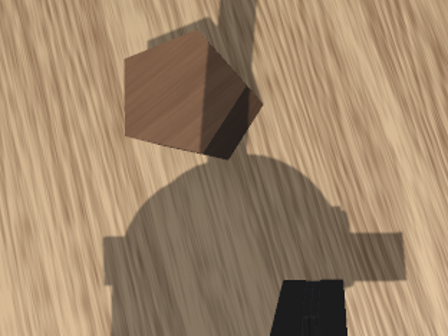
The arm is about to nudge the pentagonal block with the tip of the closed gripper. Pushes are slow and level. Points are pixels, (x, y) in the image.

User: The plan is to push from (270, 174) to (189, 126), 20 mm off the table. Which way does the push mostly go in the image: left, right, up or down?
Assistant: left

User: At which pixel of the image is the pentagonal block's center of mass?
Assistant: (195, 101)

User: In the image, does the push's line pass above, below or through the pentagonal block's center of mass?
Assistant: Below it

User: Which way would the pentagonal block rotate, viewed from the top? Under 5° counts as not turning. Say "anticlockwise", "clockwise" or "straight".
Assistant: clockwise
